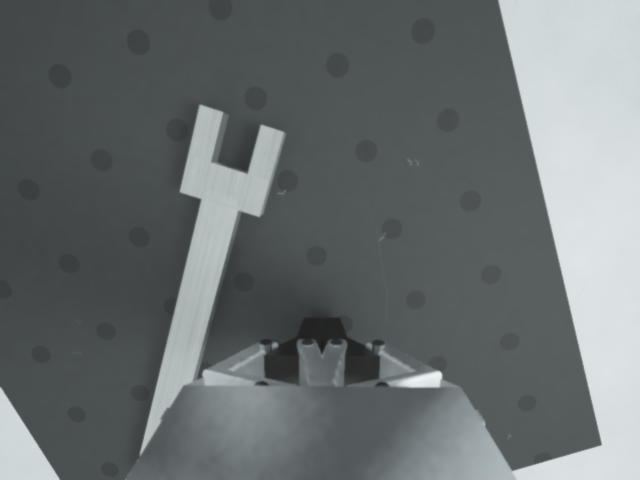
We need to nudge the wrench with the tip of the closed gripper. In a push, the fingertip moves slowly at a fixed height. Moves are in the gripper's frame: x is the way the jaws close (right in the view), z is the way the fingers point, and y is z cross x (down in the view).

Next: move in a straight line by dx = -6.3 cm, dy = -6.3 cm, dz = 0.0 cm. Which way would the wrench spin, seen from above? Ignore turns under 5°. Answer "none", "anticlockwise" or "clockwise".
anticlockwise

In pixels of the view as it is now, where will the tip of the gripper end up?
(165, 193)
